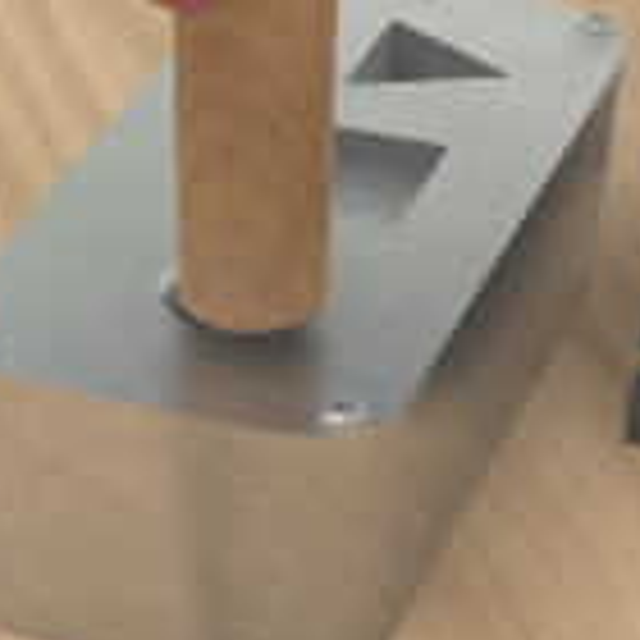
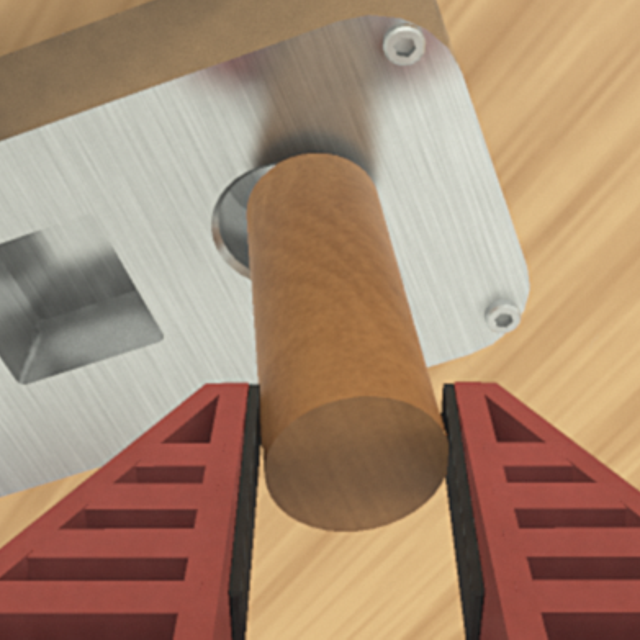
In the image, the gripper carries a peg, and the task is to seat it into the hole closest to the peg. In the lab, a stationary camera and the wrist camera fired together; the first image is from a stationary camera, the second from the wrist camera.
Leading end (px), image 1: (252, 290)
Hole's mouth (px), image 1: (242, 292)
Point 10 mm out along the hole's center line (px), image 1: (247, 208)
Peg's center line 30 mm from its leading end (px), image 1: (255, 28)
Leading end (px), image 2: (313, 211)
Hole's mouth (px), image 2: (286, 227)
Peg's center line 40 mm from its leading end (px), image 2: (352, 435)
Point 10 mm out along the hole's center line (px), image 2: (286, 270)
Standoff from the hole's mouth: 3 mm
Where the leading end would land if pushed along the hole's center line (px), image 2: (313, 199)
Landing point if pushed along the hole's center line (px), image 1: (251, 315)
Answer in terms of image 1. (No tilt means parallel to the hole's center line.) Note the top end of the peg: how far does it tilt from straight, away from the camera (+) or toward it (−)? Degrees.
-3.1°
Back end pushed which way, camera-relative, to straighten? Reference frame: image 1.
Away from the camera.
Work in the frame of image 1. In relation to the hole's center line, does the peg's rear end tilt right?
No
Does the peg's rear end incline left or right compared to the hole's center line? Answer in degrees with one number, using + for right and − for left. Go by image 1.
-2.5
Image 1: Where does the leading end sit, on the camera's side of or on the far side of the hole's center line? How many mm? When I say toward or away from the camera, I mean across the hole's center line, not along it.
Camera's side, 6 mm
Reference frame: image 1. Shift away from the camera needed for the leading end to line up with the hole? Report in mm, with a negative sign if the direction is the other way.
6
